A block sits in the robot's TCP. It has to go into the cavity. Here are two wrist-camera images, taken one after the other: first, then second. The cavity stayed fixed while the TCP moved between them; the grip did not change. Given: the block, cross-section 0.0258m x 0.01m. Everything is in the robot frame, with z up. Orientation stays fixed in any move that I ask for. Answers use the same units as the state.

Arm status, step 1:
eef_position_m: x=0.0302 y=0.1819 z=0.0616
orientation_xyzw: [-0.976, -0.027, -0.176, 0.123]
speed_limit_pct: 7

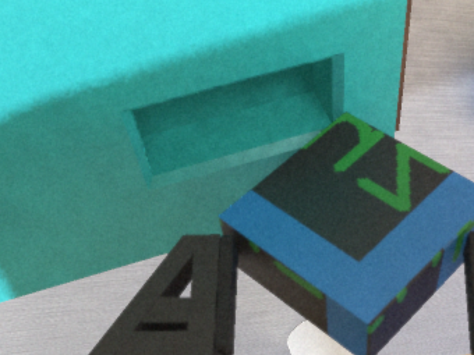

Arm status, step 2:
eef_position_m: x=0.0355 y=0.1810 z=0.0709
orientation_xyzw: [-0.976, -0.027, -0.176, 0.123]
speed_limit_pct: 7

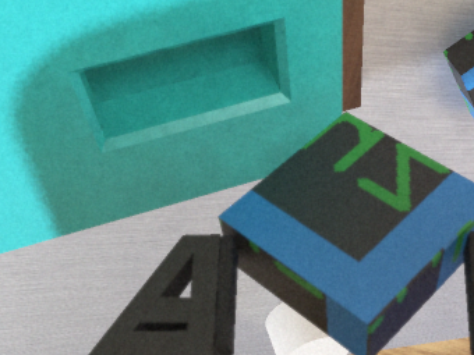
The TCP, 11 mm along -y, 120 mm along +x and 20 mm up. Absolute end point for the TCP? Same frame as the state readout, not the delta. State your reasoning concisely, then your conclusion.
Now at x=0.0355 y=0.1810 z=0.0709
Move by x=0.1200 y=-0.0110 z=0.0200
x: 0.0355 + 0.1200 = 0.1555
y: 0.1810 - 0.0110 = 0.1700
z: 0.0709 + 0.0200 = 0.0909
Answer: x=0.1555 y=0.1700 z=0.0909
